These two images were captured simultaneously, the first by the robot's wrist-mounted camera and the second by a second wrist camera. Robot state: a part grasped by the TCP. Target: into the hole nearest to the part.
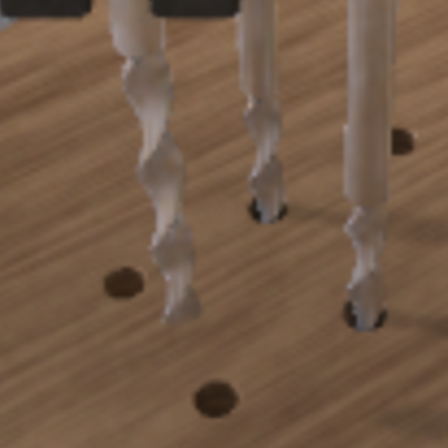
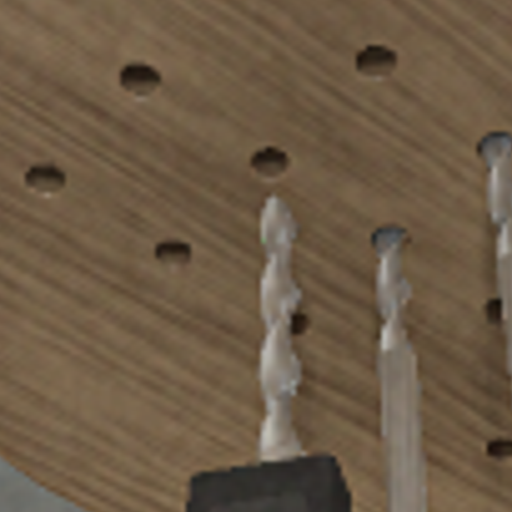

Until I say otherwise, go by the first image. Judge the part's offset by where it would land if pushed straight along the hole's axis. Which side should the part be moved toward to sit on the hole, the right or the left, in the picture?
right
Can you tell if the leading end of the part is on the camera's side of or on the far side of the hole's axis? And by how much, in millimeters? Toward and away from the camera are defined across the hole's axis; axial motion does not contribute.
2.3 mm to the far side
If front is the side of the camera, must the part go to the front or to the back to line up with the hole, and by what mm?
To the front, 2.3 mm.
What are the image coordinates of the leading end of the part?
(182, 316)
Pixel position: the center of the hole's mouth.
(216, 397)
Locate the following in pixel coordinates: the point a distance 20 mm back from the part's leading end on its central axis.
(158, 160)
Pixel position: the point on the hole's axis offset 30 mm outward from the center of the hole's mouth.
(191, 184)
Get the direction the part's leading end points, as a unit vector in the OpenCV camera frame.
[0.00, 0.67, 0.74]
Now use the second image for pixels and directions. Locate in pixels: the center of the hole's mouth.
(270, 164)
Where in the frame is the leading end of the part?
(279, 208)
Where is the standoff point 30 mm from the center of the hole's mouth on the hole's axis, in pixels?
(264, 374)
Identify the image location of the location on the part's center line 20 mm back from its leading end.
(280, 353)
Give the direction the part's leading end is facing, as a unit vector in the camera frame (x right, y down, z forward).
[-0.01, -0.62, 0.79]
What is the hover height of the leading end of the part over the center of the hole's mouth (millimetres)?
10.3
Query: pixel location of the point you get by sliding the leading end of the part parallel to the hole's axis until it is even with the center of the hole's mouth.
(281, 143)
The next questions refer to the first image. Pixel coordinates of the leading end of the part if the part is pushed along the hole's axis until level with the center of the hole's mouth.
(191, 381)
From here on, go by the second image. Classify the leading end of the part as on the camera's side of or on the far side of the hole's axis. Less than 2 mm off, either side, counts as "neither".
camera's side
